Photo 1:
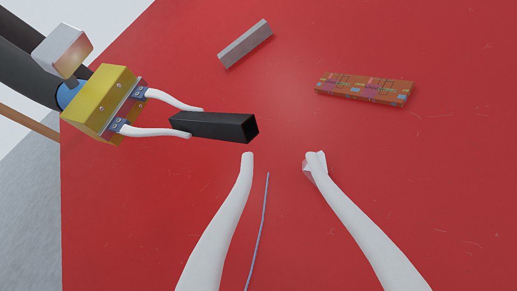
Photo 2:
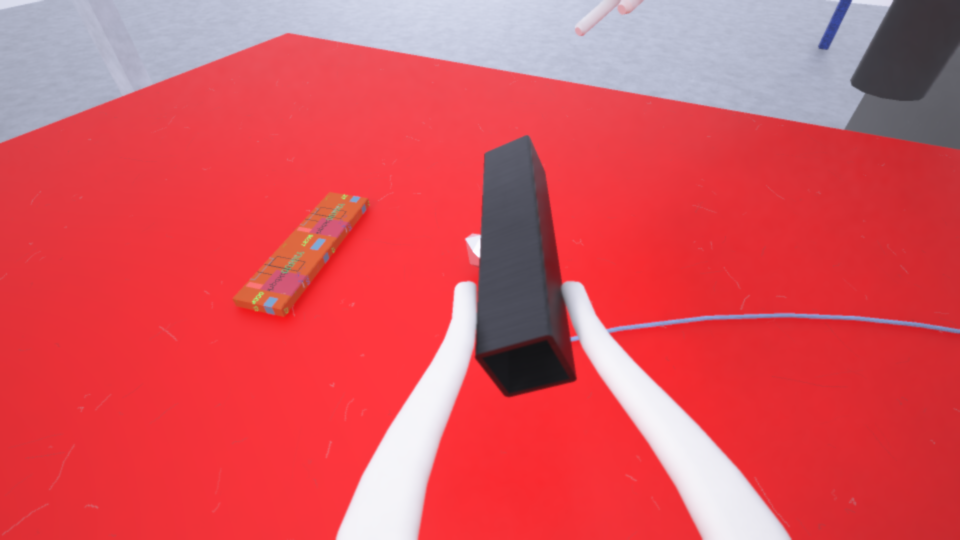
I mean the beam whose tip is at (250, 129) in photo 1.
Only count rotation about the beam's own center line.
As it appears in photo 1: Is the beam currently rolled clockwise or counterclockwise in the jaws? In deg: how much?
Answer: 26.1 degrees clockwise
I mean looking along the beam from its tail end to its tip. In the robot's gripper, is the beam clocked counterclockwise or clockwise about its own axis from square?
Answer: Counterclockwise
